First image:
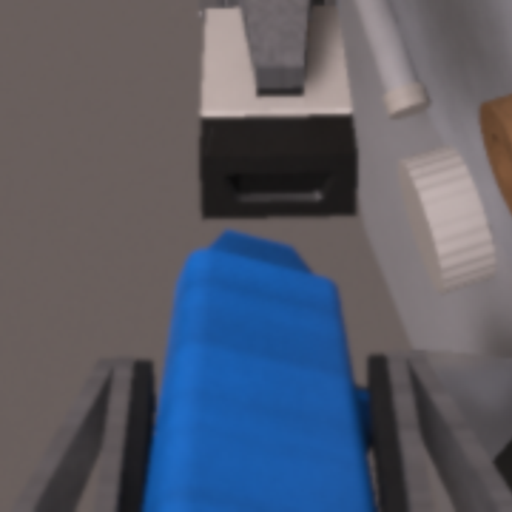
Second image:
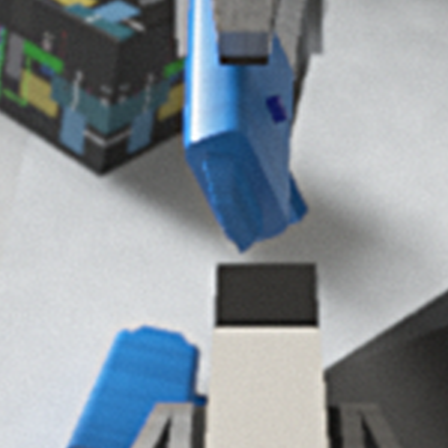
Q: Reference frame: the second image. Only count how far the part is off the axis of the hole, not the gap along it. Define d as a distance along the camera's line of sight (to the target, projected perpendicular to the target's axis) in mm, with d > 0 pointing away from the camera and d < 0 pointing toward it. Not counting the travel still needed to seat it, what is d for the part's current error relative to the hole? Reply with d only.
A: -3
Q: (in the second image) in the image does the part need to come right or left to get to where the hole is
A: right
